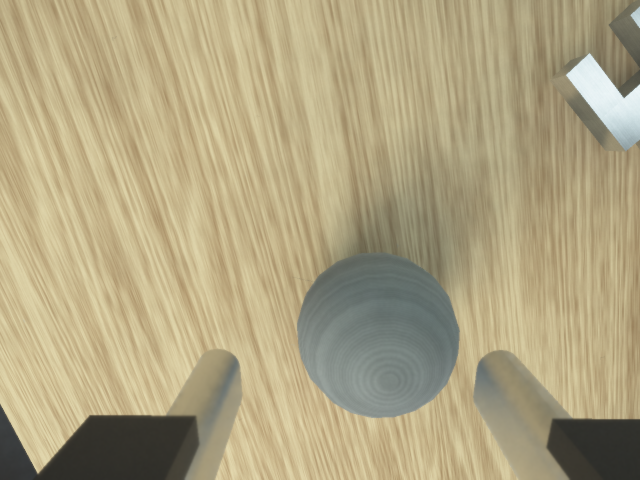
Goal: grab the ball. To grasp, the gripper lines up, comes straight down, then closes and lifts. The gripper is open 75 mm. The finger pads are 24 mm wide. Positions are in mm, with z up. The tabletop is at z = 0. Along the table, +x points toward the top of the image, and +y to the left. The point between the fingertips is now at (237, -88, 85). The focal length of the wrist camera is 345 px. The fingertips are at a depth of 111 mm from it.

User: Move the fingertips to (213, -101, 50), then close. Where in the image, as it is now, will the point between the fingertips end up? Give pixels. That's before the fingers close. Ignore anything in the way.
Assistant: (377, 375)

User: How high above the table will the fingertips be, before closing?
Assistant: 50 mm

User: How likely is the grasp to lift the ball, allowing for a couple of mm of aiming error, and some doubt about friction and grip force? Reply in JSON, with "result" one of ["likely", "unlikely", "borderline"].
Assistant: {"result": "borderline"}
